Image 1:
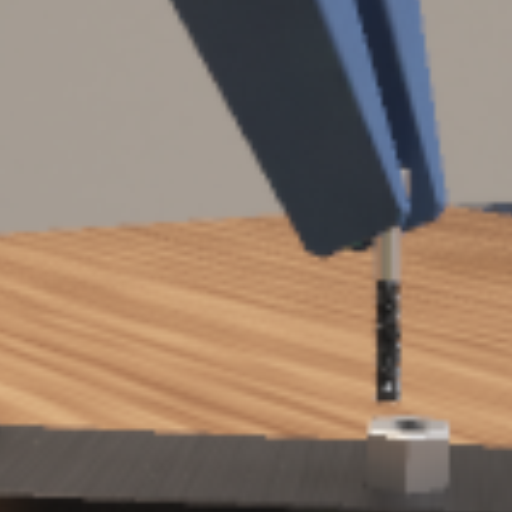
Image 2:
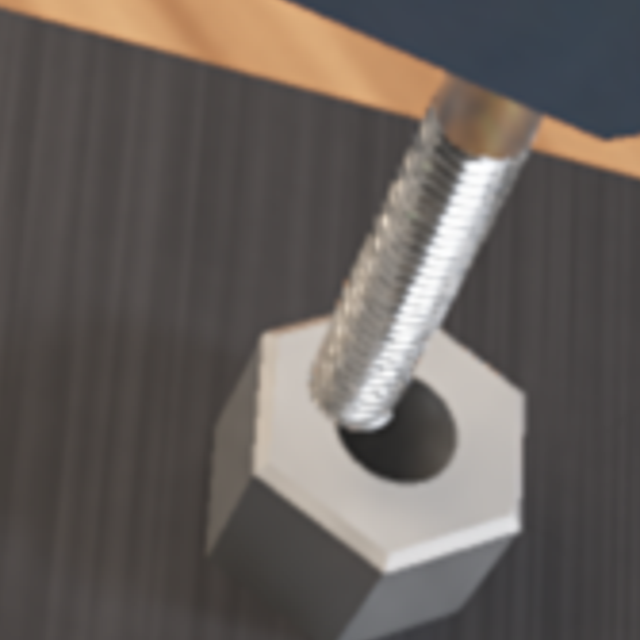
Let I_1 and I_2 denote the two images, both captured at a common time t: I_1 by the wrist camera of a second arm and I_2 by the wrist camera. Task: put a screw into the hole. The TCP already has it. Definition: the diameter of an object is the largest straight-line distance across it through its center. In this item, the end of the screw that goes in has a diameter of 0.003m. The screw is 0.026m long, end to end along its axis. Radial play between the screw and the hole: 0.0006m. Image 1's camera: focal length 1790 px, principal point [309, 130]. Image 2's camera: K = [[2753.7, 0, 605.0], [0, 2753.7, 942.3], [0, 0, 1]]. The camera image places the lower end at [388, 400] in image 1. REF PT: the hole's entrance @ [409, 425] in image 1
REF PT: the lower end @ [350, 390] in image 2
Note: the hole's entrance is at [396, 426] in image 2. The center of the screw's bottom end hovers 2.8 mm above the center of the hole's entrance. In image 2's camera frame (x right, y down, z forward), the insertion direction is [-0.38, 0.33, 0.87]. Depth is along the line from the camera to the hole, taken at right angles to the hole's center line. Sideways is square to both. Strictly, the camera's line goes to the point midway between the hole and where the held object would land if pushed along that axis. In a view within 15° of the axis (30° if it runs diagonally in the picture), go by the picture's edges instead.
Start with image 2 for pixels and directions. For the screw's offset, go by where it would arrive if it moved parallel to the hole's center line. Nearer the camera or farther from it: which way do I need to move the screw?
Farther from it.
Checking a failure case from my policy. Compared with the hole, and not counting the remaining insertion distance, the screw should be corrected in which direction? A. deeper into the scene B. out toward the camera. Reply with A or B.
A
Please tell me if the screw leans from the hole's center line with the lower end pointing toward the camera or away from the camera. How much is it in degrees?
toward, 1 degree
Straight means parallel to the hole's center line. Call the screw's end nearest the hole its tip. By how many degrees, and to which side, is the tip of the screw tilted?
3° to the right
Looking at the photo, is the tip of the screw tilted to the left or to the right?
To the right.
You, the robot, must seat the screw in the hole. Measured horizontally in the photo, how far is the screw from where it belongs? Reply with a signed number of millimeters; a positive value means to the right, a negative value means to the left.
-2 mm
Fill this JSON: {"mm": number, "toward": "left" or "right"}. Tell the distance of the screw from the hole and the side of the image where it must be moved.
{"mm": 2, "toward": "right"}
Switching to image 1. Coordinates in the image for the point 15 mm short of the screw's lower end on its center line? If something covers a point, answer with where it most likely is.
[387, 266]
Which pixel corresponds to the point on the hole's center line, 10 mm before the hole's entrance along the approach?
[411, 336]
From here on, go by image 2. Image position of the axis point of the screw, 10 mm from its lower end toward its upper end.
[444, 197]
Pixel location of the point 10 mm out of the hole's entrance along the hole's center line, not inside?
[500, 259]
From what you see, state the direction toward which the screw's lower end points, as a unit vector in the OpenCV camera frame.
[-0.35, 0.37, 0.86]
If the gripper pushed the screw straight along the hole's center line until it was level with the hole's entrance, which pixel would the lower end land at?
[324, 435]
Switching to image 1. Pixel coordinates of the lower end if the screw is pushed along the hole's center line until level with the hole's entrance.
[387, 426]
